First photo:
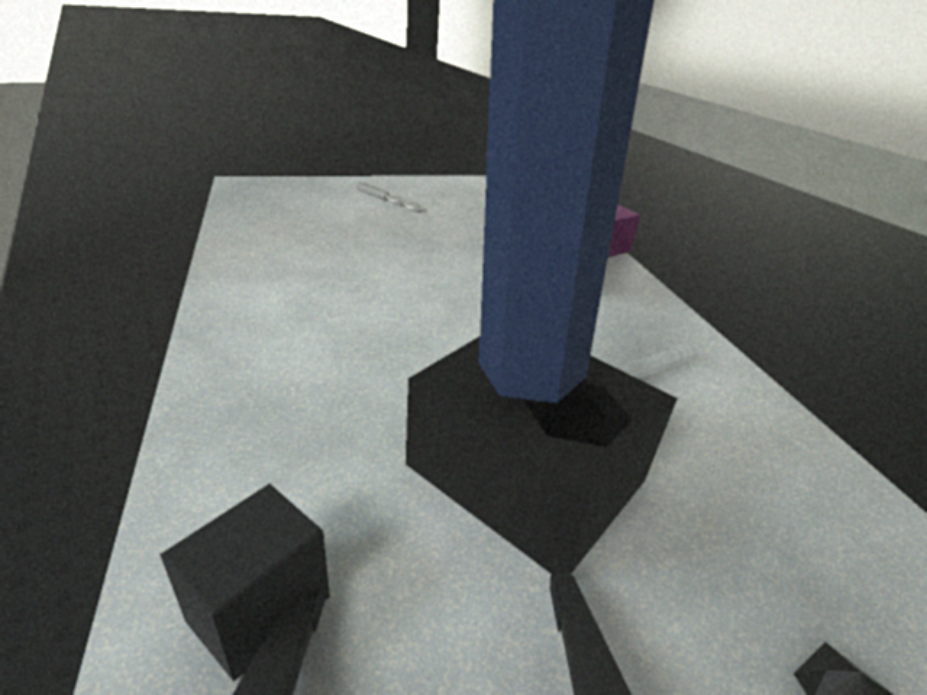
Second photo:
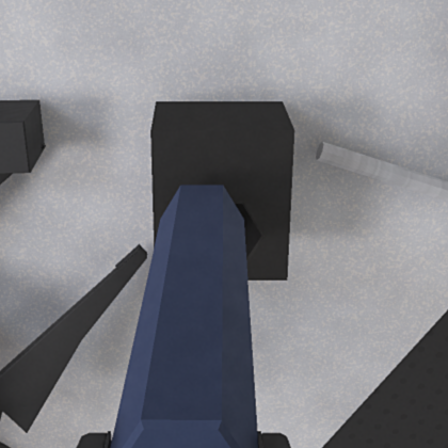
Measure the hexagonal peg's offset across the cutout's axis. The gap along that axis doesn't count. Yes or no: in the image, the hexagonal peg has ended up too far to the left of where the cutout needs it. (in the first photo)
Yes
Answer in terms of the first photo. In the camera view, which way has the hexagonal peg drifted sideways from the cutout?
To the left
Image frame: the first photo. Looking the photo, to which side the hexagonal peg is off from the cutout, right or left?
Left
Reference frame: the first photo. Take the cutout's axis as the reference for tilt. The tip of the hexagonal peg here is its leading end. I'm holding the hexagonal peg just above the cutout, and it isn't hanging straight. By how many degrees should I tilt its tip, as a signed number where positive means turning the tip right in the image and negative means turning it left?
-4°
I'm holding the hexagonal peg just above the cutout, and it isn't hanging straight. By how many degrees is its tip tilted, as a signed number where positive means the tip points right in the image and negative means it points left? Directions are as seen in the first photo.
4°
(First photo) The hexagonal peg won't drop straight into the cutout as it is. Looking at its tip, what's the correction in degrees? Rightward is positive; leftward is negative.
-4°
